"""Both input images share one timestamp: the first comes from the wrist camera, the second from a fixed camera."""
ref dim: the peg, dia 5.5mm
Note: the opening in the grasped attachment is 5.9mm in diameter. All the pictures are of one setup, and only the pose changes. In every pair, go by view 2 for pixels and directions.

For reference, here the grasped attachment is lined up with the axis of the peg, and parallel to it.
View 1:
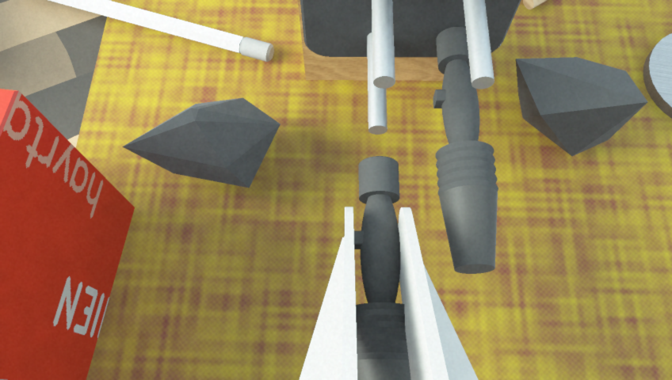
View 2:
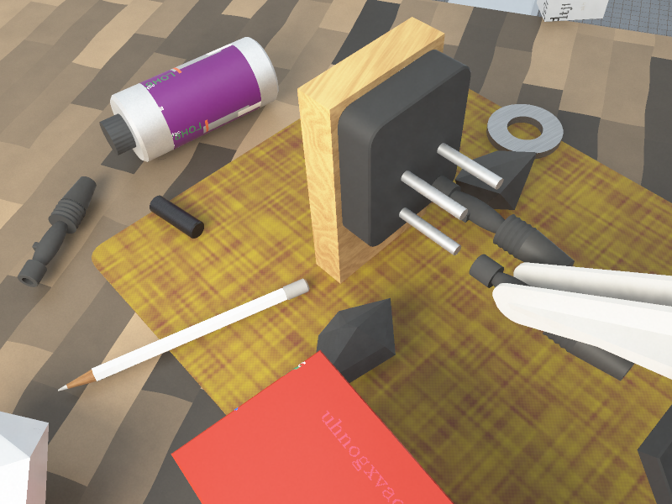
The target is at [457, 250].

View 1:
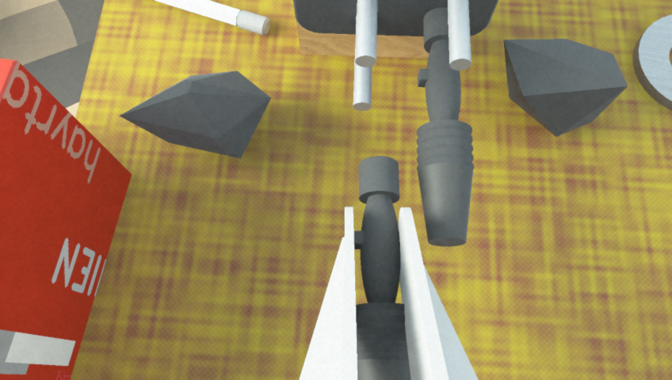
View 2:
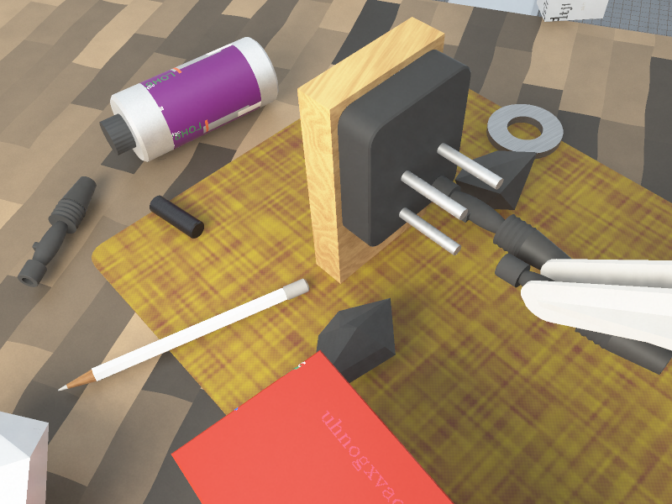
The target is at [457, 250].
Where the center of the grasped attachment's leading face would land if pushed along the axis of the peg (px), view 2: [465, 238]
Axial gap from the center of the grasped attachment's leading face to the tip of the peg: 19.9 mm

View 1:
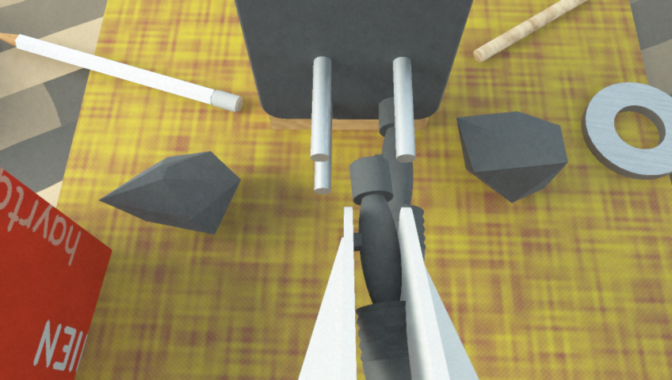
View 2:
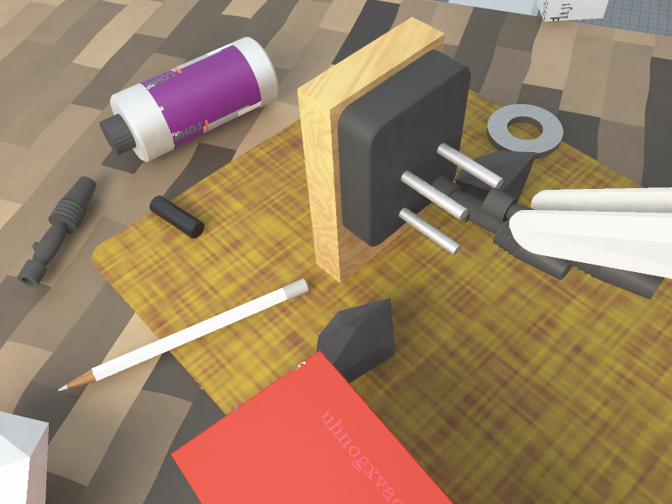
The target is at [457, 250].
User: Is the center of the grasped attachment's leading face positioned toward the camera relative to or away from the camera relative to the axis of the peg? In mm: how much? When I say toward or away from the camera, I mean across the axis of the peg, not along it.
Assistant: 11.4 mm toward
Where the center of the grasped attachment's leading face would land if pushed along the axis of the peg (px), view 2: [484, 196]
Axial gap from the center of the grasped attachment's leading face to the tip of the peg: 2.2 mm

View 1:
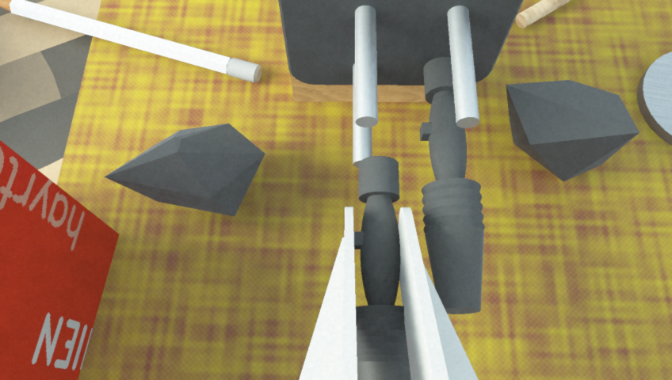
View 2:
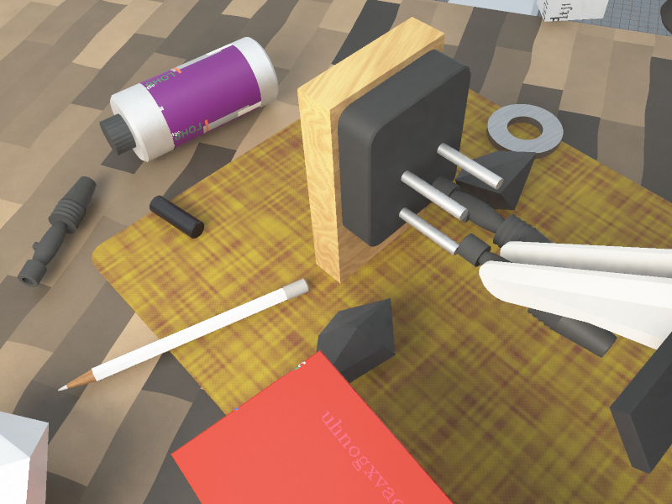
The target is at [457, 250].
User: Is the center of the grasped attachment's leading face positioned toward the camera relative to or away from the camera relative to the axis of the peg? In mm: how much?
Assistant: 1.2 mm away
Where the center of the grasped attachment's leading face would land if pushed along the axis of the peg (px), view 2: [464, 243]
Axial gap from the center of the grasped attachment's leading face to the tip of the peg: 0.3 mm

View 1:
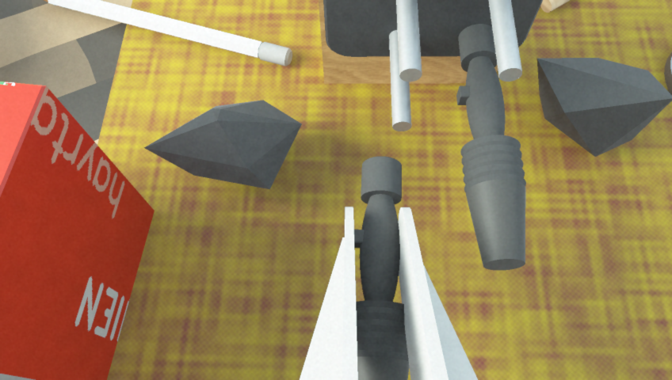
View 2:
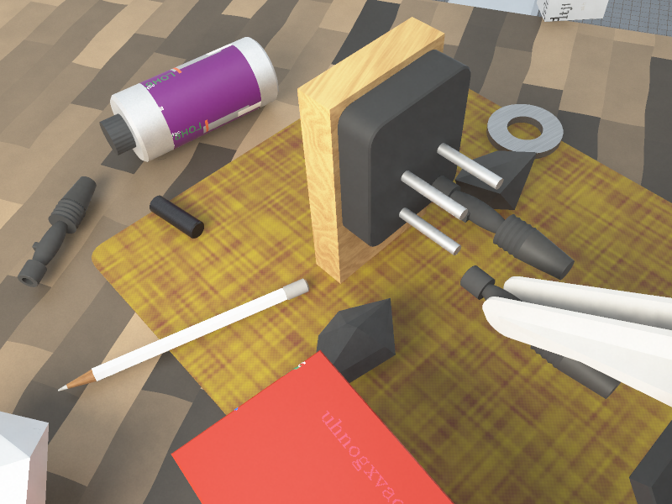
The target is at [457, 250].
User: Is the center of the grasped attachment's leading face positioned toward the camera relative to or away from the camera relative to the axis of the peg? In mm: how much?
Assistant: 1.4 mm toward
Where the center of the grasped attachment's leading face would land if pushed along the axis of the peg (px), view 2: [448, 261]
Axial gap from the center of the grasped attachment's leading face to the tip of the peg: 11.2 mm
